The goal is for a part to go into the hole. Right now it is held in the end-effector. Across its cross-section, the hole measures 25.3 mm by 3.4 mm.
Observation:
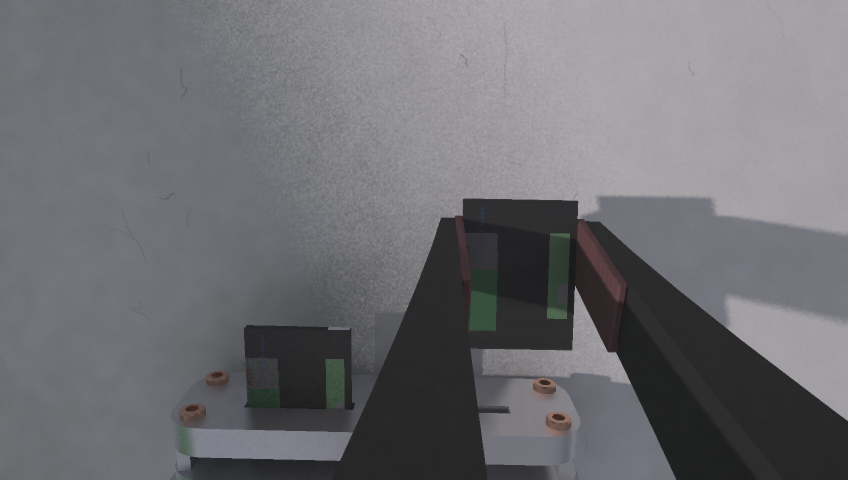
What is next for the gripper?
Tilt the part's tail end 9° toward the viewer, pivoting on its leading end. Shift the part 12.7 mm to the left and 5.9 mm away from the viewer. Then guide it straight in.
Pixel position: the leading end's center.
(515, 348)
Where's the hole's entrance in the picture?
(455, 408)
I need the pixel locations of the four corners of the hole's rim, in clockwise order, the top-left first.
(401, 403), (508, 406), (510, 413), (401, 410)
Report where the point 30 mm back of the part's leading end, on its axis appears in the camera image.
(519, 208)
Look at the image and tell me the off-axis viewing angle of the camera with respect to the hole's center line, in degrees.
62°
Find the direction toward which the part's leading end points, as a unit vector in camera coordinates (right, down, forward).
[-0.02, 1.00, 0.09]
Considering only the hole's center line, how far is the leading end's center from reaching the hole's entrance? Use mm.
18.5 mm
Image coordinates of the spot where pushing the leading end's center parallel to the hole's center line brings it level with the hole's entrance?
(510, 425)
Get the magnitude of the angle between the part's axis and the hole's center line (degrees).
9°
